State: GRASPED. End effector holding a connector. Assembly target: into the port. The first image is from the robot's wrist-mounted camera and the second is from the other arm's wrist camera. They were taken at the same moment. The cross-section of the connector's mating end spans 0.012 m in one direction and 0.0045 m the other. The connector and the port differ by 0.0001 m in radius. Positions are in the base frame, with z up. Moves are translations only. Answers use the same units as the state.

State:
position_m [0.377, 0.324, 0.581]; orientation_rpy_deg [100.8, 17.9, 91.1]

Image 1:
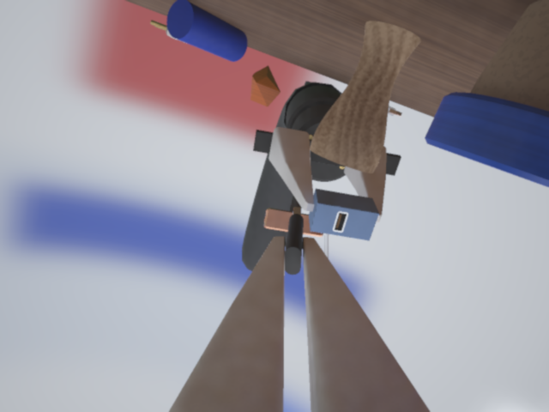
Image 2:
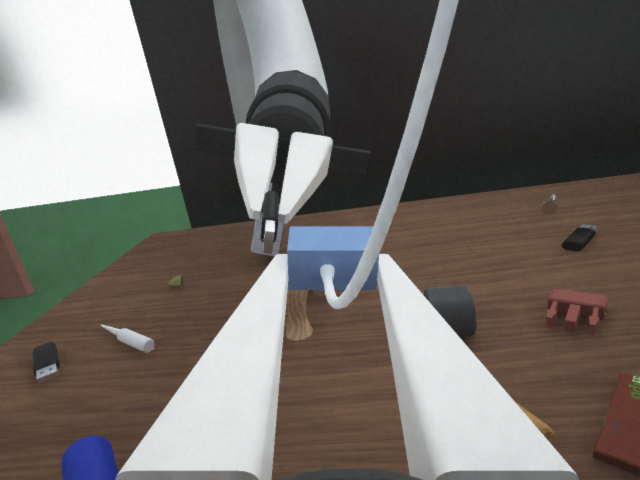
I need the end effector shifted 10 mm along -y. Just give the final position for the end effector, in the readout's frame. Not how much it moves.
[0.377, 0.314, 0.581]
